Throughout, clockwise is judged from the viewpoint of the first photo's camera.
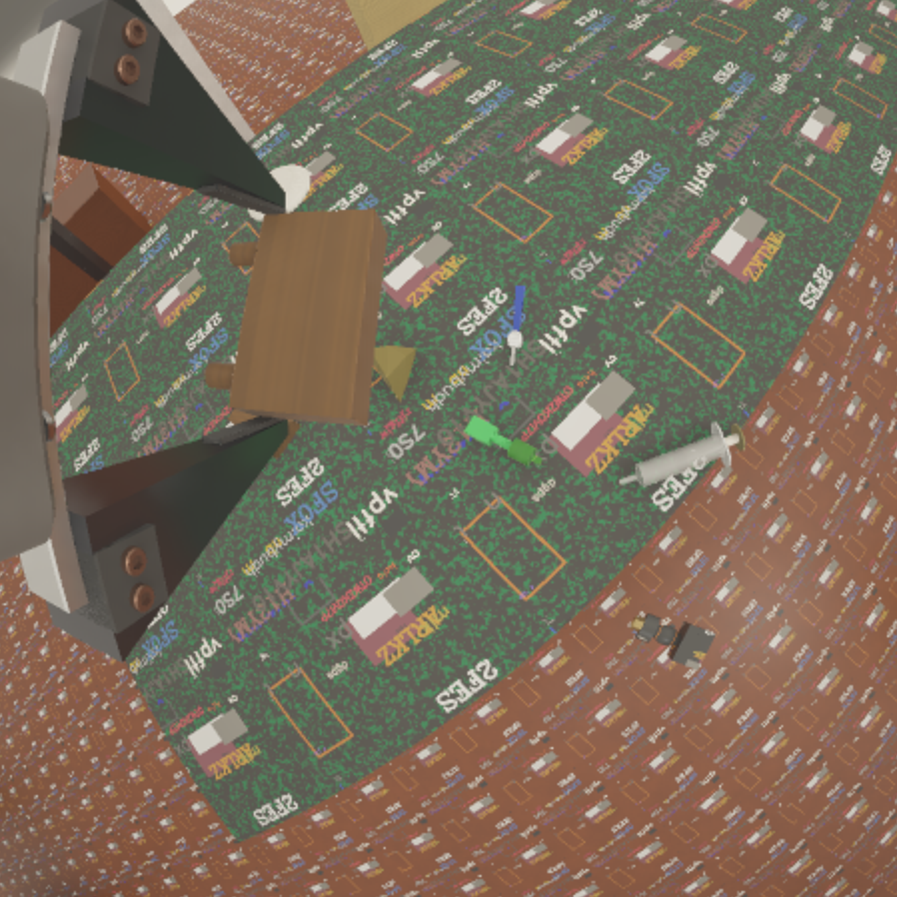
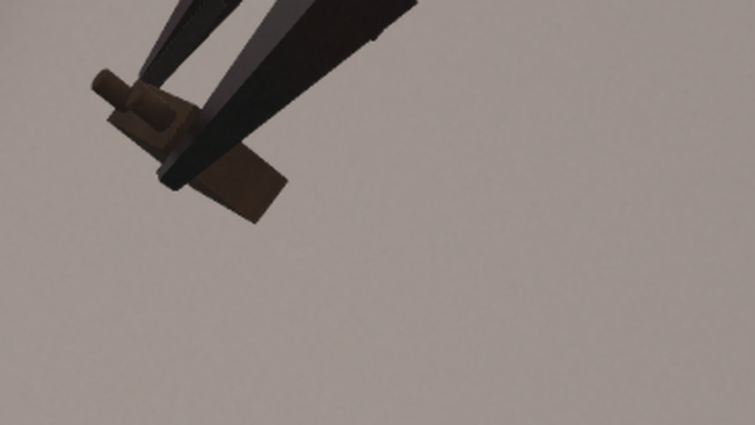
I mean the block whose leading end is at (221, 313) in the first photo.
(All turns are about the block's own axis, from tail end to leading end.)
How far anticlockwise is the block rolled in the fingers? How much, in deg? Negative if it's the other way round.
-19.3
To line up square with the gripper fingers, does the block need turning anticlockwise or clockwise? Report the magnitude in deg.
Anticlockwise, 19.3°
